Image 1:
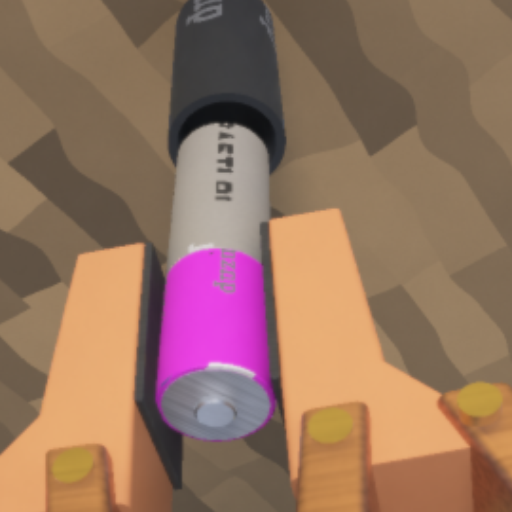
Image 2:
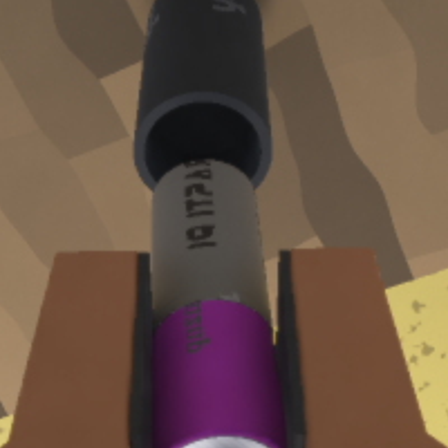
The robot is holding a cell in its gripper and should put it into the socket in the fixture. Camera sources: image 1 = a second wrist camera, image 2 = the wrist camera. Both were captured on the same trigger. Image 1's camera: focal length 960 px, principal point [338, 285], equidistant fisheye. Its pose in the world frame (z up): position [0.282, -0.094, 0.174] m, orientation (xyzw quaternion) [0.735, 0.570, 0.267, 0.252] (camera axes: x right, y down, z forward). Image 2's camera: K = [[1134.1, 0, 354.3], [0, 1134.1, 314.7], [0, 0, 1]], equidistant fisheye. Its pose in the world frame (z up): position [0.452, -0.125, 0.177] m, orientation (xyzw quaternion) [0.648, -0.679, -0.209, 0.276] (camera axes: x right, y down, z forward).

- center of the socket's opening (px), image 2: [202, 153]
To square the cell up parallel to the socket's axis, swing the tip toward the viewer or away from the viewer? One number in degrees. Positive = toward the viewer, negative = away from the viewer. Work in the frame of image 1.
0
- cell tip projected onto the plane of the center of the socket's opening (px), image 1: [222, 130]
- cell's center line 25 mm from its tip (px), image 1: [219, 265]
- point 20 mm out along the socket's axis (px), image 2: [202, 236]
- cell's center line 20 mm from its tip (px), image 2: [209, 295]
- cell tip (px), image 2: [203, 202]
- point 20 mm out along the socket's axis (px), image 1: [228, 219]
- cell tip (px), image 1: [223, 159]
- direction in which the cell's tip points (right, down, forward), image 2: [-0.14, -0.64, 0.75]
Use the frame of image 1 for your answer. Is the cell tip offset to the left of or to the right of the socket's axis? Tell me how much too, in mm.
0.7 mm left
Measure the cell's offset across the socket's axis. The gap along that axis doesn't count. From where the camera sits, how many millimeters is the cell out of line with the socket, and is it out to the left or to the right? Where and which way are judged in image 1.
0.7 mm, to the left
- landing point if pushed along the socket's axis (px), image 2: [204, 169]
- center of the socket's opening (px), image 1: [226, 143]
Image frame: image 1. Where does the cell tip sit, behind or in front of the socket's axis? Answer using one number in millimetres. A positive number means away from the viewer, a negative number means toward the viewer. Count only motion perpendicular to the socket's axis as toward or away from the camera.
-2.7
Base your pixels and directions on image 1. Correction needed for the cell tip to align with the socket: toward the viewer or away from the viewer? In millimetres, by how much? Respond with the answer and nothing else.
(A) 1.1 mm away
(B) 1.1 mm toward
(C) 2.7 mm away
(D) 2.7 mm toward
C
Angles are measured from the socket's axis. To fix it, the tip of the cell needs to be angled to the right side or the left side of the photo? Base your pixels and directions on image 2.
It needs to be angled to the right side.
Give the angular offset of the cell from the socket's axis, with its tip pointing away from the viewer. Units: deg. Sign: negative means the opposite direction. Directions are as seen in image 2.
0
